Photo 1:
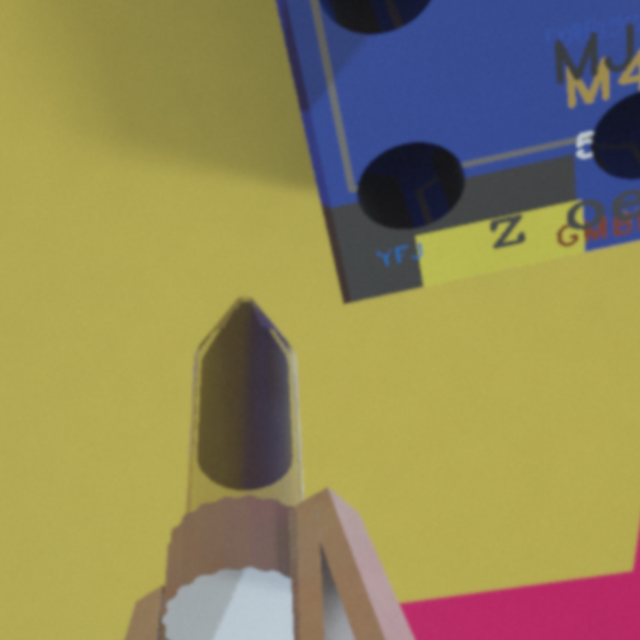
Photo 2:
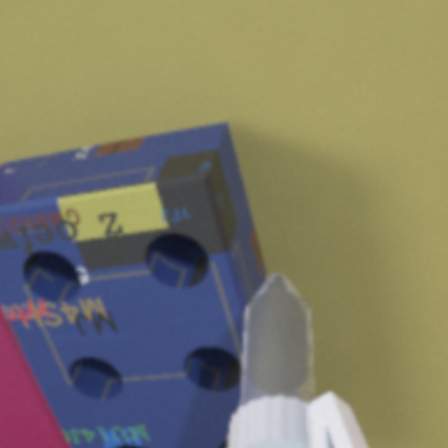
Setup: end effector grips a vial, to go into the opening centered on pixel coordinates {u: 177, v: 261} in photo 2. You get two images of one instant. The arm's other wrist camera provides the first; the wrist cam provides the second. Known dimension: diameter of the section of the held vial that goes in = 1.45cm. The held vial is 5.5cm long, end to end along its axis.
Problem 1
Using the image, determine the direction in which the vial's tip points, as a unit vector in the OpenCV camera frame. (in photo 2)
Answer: [0.00, -0.52, 0.85]
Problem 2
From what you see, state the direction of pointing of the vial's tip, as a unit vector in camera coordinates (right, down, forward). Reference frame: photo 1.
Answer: [0.00, -0.52, 0.85]
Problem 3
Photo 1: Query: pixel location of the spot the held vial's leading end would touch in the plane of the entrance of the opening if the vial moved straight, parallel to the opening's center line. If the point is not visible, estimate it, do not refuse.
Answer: [235, 234]
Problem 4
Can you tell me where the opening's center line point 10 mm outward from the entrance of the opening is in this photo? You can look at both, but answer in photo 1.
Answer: [424, 226]
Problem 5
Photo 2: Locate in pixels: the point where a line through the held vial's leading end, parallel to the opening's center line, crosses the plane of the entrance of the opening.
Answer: [283, 240]
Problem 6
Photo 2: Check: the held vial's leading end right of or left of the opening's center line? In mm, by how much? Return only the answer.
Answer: right, 25.2 mm
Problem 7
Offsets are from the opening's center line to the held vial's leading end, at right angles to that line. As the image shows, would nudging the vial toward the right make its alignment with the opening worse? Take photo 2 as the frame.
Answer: Yes
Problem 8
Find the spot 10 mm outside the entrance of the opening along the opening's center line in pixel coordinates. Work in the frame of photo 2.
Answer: [169, 282]
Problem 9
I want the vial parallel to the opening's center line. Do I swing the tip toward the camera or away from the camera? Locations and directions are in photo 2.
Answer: away
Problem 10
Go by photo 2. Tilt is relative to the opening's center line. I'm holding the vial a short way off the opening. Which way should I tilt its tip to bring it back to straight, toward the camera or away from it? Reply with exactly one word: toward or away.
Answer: away
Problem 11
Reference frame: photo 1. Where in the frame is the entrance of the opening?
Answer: [411, 187]
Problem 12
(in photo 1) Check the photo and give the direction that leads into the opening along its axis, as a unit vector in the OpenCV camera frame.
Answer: [-0.09, -0.58, 0.81]
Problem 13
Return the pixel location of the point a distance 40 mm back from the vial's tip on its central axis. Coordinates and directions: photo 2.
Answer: [277, 407]
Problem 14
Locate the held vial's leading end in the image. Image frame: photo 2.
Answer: [278, 278]
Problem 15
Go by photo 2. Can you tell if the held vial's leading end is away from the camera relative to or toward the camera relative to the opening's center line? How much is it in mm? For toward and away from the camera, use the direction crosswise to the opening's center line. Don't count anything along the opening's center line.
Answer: toward, 14.6 mm
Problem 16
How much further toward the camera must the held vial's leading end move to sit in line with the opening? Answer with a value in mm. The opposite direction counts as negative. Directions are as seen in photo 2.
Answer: -14.6
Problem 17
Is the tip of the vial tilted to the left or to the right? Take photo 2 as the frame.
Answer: The tip is tilted to the left.
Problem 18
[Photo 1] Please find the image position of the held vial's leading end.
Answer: [244, 305]
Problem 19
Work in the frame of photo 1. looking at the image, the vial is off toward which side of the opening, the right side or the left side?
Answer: the left side
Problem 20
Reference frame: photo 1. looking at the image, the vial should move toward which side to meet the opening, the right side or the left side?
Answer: the right side
